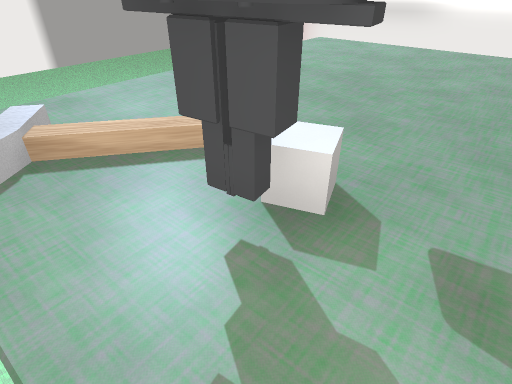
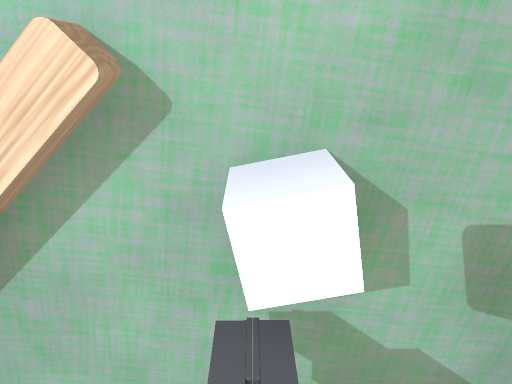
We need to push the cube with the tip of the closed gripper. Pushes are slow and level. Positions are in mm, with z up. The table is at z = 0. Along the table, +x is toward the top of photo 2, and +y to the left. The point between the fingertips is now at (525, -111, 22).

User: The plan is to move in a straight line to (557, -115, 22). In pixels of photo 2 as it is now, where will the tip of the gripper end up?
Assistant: (262, 263)

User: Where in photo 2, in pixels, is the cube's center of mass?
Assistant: (290, 223)

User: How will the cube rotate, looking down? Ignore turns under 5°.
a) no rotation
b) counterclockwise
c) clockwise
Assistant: c
